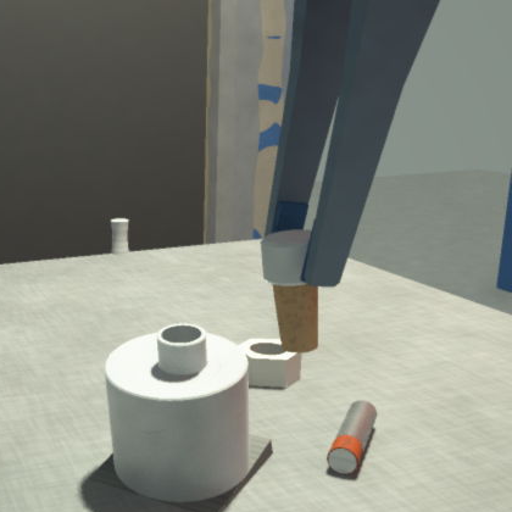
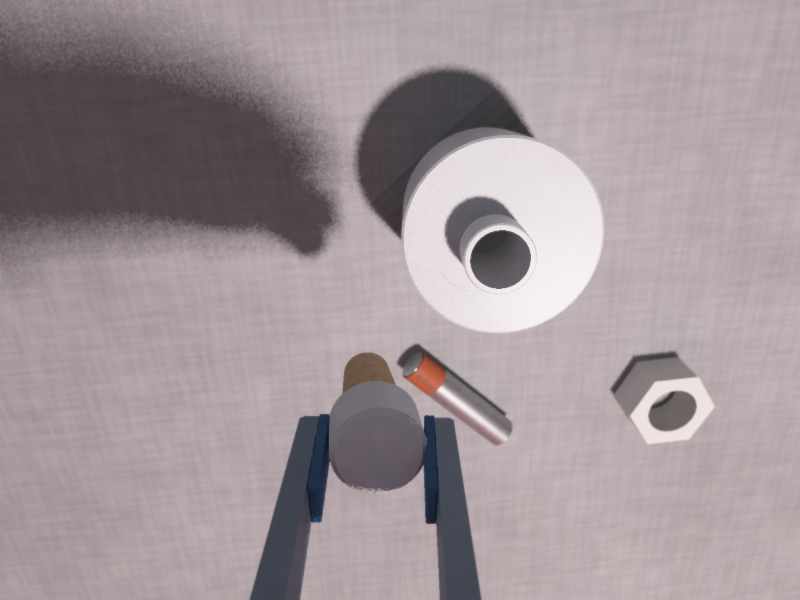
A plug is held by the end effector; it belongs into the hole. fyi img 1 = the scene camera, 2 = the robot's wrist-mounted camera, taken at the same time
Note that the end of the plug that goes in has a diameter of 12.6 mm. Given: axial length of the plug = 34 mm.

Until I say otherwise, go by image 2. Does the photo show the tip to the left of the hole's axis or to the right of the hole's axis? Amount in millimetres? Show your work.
Tip at (366, 373), hole at (500, 259)
Gap along the axis ≈ 3.3 mm
Pushed straight in, it lands at (367, 367)
Its miss has a component of 143.0 px to the left
Scale that way ≈ 4.37 px/mm
Offset = 143.0 / 4.37 = 32.7 mm
=> 32.7 mm left
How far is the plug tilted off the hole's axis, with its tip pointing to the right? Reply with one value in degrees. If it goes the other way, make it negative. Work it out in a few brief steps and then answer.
Tip at (366, 373)
30 mm back along its center line: (377, 442)
If it were straight, that would be at (355, 444)
The difference has a component of 21.5 px to the right
At about 5.41 px/mm, that's 21.5 / 5.41 = 4.0 mm
Its tail end leans asin(4.0 / 30) = 8° that way, so its tip points to the left
=> -8
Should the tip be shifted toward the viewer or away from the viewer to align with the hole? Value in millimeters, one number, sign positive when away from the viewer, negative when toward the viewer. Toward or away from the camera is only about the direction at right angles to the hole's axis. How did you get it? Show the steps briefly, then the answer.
Image 2: tip at (366, 373), hole at (500, 259)
Image 1: tip at (299, 346), hole at (181, 334)
Let g be the gap along the axis, d the offset away from image 2's camera, and s the offset to the right in image 2
s ≈ -32.7 mm
In image 2 it looks 7.7 mm out along the axis: 0.29 g + 0.87 d + 0.4 s = 7.7
In image 1 it looks -5.6 mm out along the axis: 0.89 g + 0.2 d + 0.4 s = -5.6
Solving: g = 3.3 mm, d = 22.8 mm
=> -22.8
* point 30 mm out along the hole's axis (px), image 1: (176, 249)
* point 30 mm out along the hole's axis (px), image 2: (525, 303)
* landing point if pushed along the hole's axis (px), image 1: (299, 356)
